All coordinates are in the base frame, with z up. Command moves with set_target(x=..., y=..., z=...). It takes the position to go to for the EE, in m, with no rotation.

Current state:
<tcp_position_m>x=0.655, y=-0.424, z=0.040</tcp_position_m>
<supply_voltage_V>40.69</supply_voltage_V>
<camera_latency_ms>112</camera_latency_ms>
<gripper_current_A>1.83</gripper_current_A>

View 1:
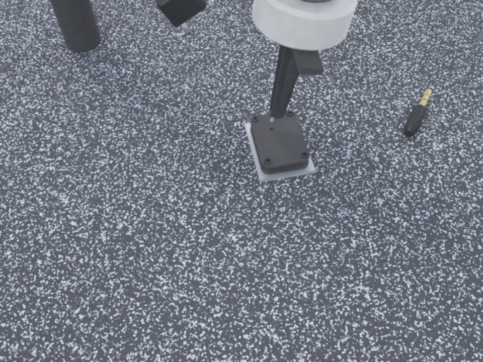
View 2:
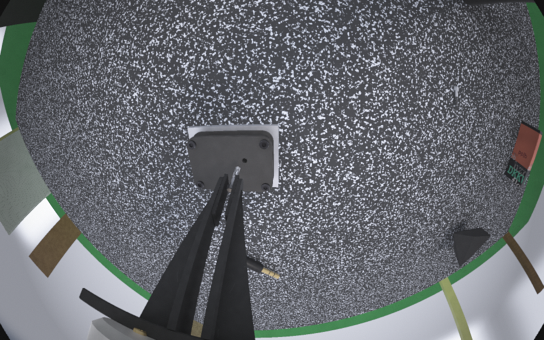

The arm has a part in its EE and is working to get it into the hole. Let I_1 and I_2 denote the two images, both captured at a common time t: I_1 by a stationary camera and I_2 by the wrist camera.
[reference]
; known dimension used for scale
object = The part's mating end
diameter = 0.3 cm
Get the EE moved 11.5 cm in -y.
set_target(x=0.655, y=-0.539, z=0.040)
